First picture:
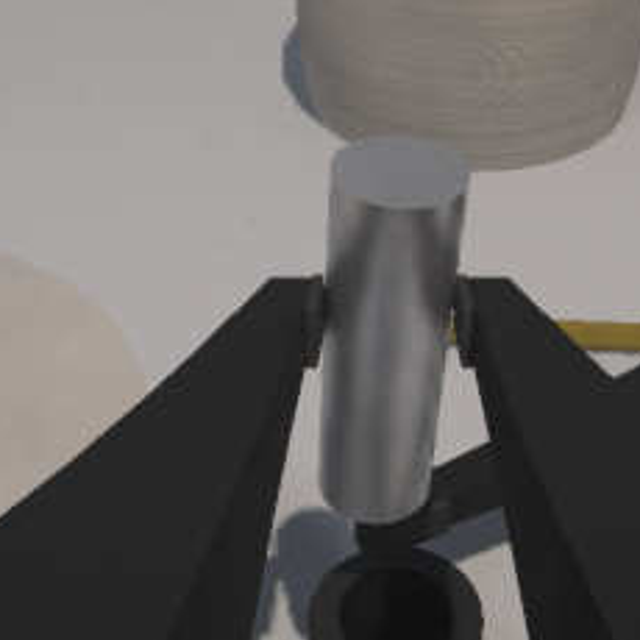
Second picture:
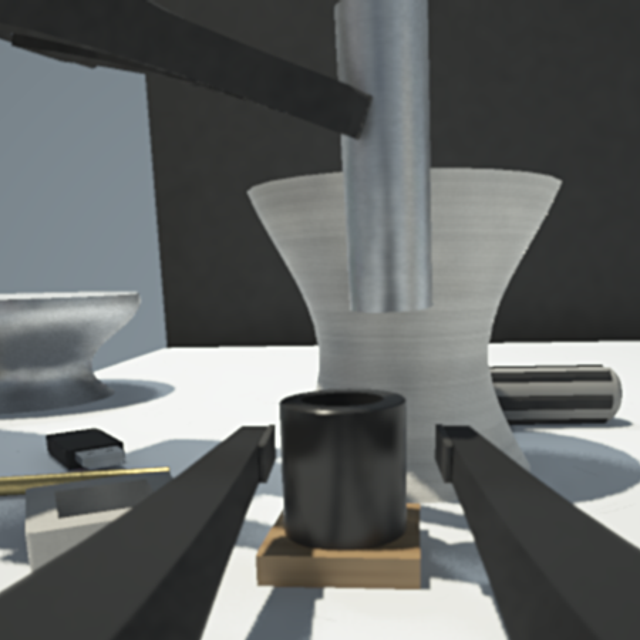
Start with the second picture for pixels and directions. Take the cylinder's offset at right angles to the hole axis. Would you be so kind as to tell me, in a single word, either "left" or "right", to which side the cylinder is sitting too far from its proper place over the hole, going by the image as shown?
right
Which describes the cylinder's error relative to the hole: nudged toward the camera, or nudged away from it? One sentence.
It's nudged toward the camera.
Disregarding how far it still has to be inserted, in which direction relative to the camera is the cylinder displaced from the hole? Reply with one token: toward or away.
toward
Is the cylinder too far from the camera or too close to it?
Too close to the camera, by 1 mm.
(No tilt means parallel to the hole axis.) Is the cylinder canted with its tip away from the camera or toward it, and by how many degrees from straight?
Tip away from the camera, 3°
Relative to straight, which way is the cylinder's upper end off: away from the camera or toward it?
Its upper end is off toward the camera.
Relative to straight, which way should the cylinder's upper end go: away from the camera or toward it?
Its upper end should go away from the camera.
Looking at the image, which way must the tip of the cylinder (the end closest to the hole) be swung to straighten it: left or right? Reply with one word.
left
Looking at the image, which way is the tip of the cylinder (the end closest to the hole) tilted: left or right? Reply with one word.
right
